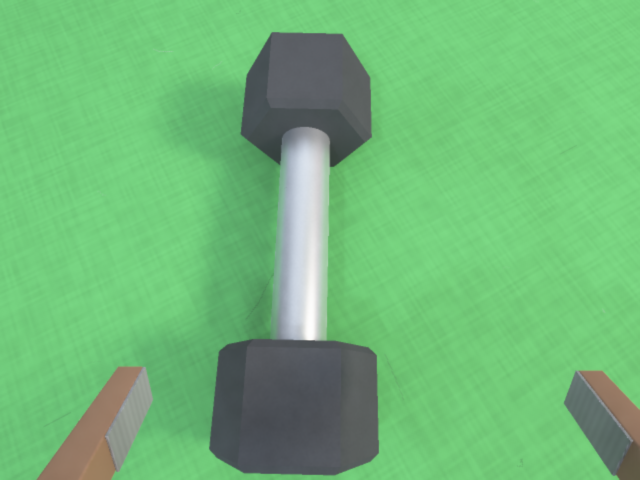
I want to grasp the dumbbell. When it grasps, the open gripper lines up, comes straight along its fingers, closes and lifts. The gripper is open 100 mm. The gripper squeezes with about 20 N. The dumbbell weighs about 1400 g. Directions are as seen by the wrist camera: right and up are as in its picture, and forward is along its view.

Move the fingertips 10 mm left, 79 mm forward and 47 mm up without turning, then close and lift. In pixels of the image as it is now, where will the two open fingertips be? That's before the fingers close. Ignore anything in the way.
(203, 211) and (435, 213)

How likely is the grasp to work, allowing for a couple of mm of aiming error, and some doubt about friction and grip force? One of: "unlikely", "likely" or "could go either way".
unlikely

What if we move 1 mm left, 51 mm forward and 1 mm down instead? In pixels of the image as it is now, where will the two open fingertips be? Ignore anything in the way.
(206, 336) and (481, 338)

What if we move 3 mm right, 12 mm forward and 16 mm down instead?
(177, 428) and (551, 431)

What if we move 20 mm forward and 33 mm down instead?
(178, 475) and (526, 478)
